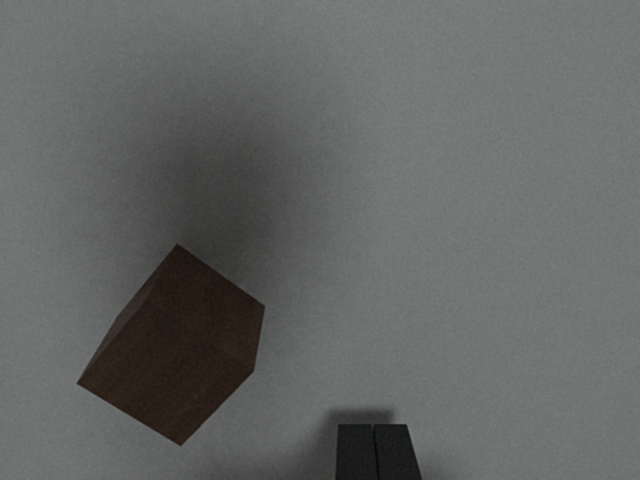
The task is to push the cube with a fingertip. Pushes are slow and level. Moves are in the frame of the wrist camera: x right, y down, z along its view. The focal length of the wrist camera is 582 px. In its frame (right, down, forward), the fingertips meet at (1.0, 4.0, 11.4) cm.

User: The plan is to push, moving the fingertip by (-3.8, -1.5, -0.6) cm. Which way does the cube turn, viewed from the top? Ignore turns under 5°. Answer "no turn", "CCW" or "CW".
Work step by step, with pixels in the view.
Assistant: The push goes from (371, 446) to (170, 379).
In the view, it goes mostly left.
The center of mass is at (178, 341). Projected to the push's height, it's at (181, 335).
The push's line passes below the center of mass.
Pushing left, below the center of mass, turns it clockwise.
Answer: CW
